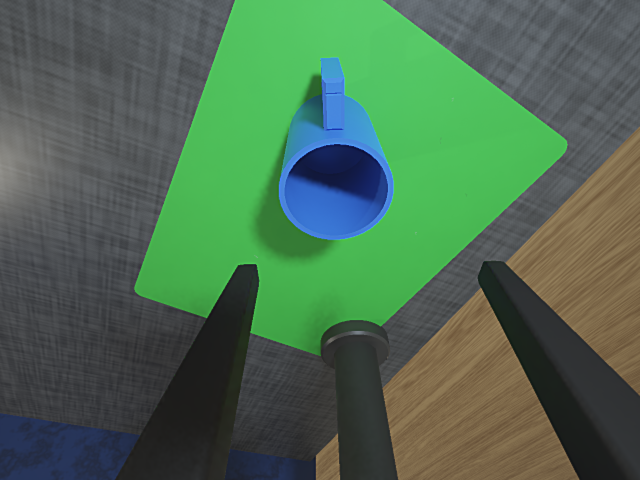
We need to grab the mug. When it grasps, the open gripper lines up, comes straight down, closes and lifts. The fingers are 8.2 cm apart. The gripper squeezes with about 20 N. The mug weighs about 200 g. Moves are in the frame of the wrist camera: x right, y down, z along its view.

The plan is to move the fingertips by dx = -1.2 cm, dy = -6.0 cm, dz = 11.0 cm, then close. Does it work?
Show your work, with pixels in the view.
Open fingertips: [269, 170] and [387, 168]
Their height above the table: 6.2 cm
Way in: clear.
The fingers overlap it by 3.4 cm from their tips.
Width at the pads: 6.8 cm
Once gripped, the pads press on it head-on.
Weight: about 200 g
Center of mass: [332, 149], 0.7 cm horizontally from the middle of where it's gripped
The pads can hold that.
Answer: Yes
